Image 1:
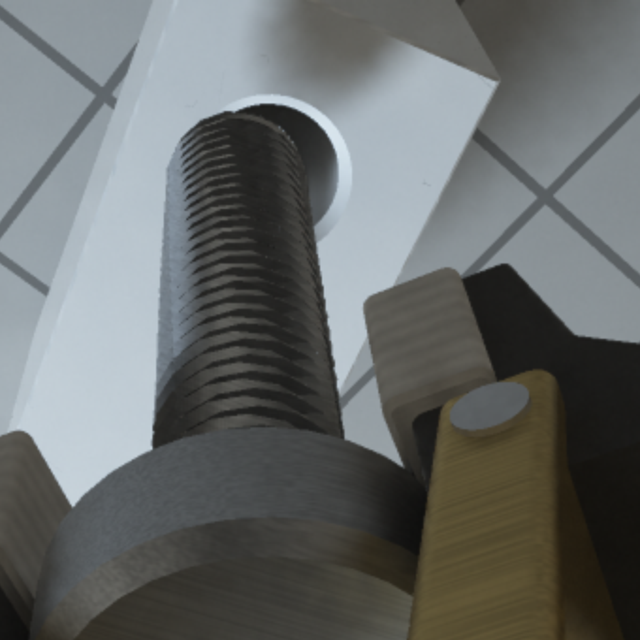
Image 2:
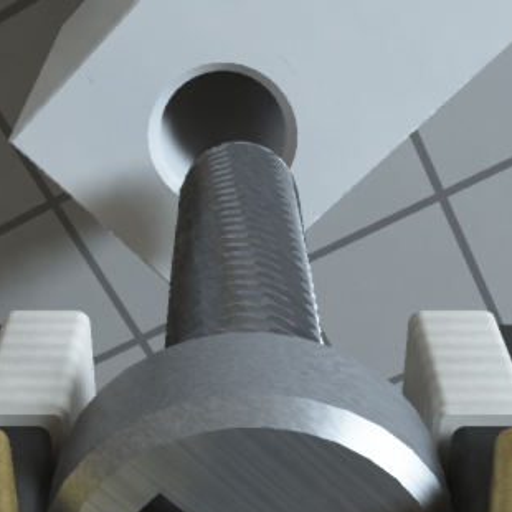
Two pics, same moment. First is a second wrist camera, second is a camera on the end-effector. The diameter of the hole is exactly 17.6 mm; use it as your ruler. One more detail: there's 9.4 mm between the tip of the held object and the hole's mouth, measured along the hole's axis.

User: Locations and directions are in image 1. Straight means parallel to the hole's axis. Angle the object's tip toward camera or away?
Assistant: away
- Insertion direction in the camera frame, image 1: [0.00, -0.56, 0.83]
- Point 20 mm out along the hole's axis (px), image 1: (271, 243)
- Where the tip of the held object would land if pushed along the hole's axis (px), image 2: (238, 173)
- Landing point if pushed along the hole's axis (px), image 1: (235, 150)
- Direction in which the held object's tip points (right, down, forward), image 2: [-0.01, -0.52, 0.86]
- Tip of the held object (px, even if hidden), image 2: (238, 198)

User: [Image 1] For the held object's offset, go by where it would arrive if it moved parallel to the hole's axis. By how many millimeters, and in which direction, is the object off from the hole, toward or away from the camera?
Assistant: 3.8 mm toward the camera
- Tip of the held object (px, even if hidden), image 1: (235, 177)
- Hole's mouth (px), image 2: (222, 138)
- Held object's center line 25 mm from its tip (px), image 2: (241, 267)
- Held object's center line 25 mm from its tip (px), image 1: (240, 276)
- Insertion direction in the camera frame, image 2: [0.00, -0.56, 0.83]
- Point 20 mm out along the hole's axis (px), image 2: (221, 192)
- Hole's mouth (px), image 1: (267, 180)

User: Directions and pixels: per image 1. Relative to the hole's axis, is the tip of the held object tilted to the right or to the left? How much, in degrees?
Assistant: 1° left

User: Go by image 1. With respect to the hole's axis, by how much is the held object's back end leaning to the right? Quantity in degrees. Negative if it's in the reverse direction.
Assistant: 1

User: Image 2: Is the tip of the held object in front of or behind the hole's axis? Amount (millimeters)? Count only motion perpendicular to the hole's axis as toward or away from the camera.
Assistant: 4.9 mm behind

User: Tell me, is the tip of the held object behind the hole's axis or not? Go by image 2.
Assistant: Yes
